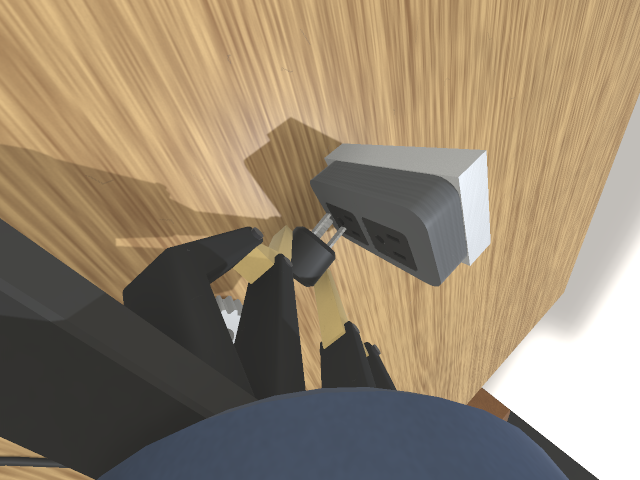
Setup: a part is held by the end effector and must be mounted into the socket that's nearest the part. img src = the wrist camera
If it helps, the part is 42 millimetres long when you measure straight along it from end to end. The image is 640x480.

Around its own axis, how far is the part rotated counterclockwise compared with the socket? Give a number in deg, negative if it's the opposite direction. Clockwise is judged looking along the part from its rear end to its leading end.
21

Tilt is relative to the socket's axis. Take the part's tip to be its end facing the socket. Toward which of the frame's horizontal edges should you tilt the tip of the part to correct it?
Toward the bottom edge

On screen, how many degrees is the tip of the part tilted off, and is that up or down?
9°, up

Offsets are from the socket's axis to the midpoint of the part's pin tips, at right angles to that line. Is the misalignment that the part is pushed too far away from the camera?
Yes

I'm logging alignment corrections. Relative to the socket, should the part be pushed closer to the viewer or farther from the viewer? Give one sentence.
It should be pushed closer to the viewer.

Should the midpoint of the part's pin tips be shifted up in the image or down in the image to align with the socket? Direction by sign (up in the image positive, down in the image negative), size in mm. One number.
-6.9
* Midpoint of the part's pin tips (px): (333, 220)
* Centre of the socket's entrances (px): (346, 223)
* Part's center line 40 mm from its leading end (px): (292, 270)
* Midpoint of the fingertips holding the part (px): (302, 254)
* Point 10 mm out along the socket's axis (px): (334, 234)
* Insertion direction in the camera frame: [0.73, -0.65, 0.20]
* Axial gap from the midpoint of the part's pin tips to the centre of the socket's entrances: 3.6 mm
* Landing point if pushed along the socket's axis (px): (337, 216)
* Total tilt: 12°
